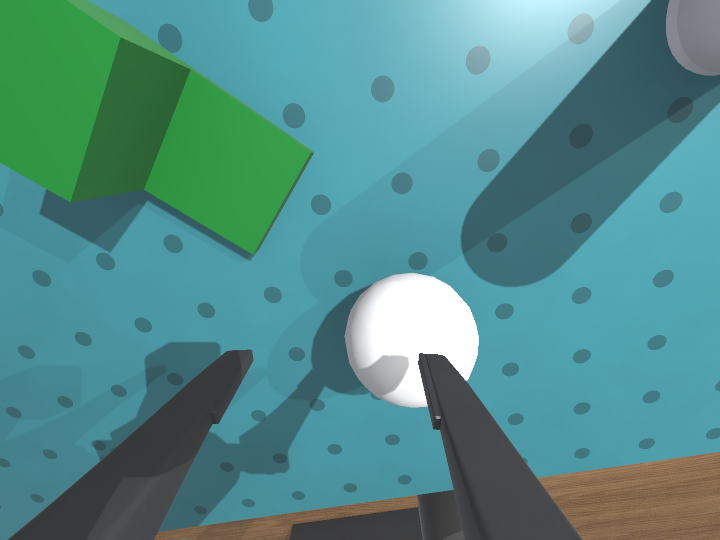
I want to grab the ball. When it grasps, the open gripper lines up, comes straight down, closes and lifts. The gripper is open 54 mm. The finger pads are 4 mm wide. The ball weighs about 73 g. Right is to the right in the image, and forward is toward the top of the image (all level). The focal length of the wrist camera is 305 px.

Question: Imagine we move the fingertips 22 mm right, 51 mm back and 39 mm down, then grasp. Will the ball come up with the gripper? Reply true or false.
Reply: false
